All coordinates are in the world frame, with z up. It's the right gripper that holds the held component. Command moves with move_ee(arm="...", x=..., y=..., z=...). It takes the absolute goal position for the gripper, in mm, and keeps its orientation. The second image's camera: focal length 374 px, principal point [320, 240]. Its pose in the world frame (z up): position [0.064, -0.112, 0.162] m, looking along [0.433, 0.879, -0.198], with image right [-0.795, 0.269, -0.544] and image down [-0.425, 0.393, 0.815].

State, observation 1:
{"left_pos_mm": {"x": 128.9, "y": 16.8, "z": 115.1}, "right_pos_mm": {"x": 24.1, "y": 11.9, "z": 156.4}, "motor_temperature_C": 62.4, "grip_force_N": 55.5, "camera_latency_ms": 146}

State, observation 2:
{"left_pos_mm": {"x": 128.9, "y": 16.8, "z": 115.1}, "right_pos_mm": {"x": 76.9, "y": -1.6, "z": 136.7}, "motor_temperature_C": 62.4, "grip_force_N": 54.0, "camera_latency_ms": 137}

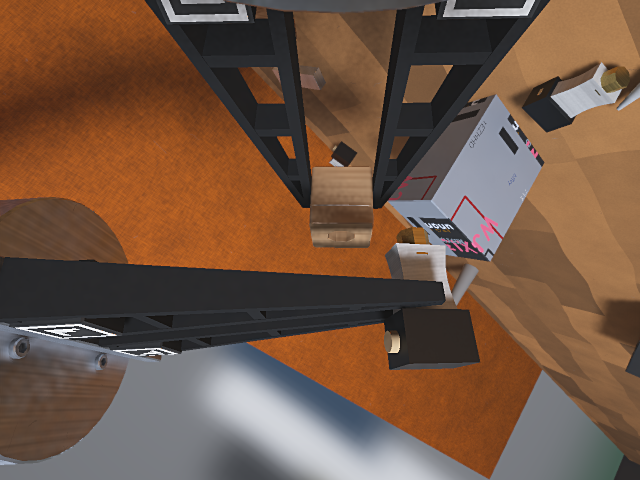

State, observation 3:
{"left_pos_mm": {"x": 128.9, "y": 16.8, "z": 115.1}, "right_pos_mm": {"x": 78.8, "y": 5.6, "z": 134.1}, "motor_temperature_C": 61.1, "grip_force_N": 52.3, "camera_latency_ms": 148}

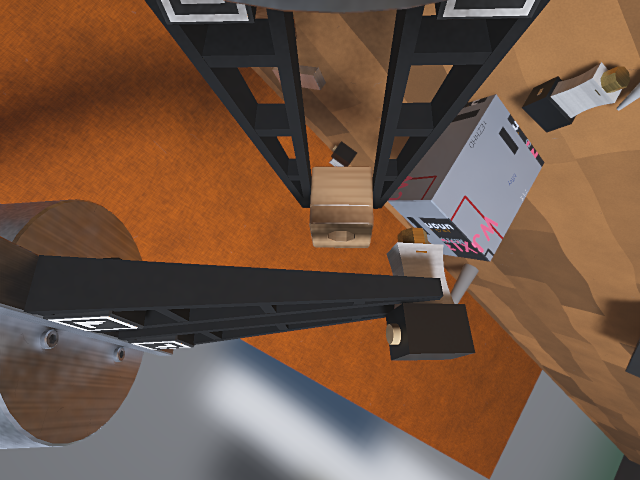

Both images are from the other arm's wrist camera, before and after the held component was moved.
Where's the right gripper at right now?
{"x": 78.8, "y": 5.6, "z": 134.1}
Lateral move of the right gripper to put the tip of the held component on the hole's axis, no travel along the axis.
move_ee(arm="right", x=100.7, y=13.3, z=147.9)
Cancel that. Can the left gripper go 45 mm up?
move_ee(arm="left", x=128.9, y=16.8, z=160.1)
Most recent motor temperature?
61.1 C
